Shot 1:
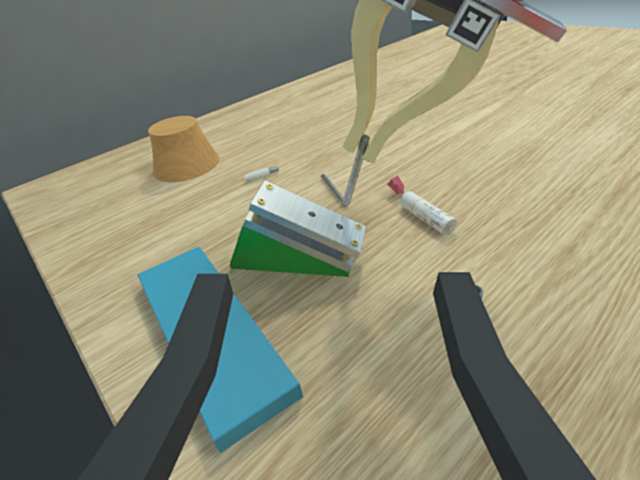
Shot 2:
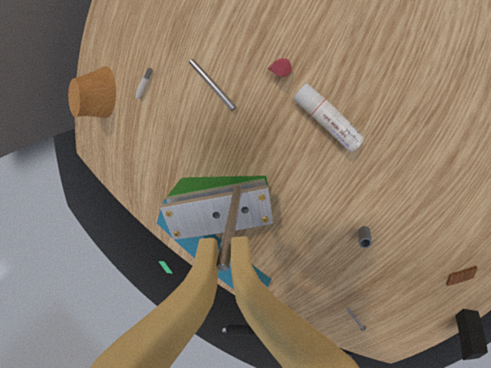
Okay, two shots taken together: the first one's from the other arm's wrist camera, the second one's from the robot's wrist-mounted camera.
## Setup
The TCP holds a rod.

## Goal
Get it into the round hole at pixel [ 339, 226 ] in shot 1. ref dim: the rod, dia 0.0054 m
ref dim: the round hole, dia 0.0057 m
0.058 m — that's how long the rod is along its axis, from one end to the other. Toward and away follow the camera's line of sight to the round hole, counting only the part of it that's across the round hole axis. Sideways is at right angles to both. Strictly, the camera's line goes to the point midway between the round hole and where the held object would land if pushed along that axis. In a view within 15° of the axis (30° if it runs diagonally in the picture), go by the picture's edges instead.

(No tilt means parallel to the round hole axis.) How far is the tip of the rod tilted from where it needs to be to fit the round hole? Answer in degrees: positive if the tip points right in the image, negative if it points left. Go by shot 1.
+8.4°
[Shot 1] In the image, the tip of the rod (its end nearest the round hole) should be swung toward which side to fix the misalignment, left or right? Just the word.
left
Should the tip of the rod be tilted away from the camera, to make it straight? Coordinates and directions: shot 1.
No
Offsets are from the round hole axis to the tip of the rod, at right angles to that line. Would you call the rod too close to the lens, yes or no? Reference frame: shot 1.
No
